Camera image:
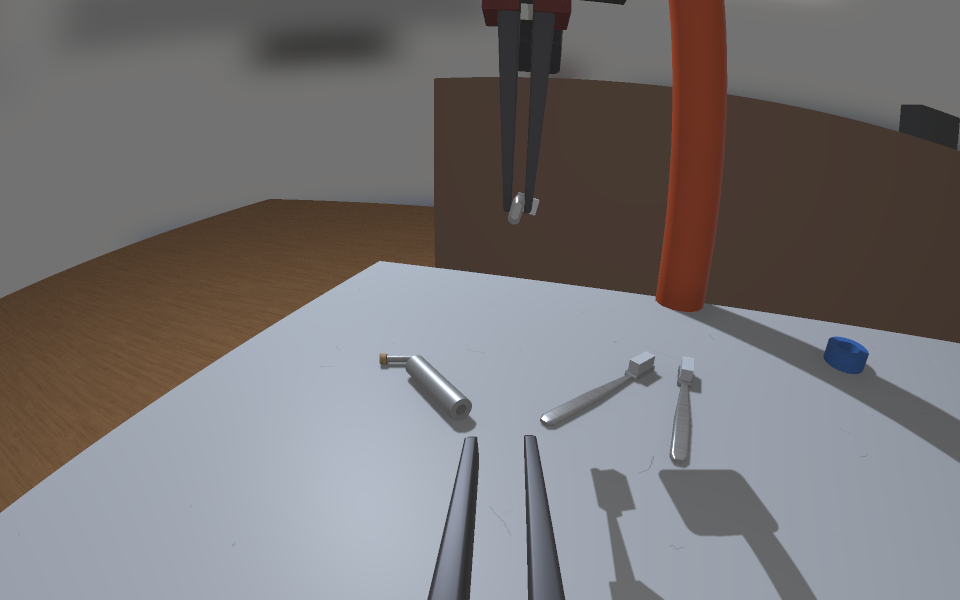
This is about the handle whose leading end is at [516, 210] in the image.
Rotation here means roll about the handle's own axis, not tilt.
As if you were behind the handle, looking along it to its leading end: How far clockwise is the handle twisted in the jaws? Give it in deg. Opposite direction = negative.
-13
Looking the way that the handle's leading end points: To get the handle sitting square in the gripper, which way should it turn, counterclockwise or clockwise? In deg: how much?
13° clockwise
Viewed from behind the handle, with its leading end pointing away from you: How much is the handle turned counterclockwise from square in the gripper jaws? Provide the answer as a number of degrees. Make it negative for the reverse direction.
13
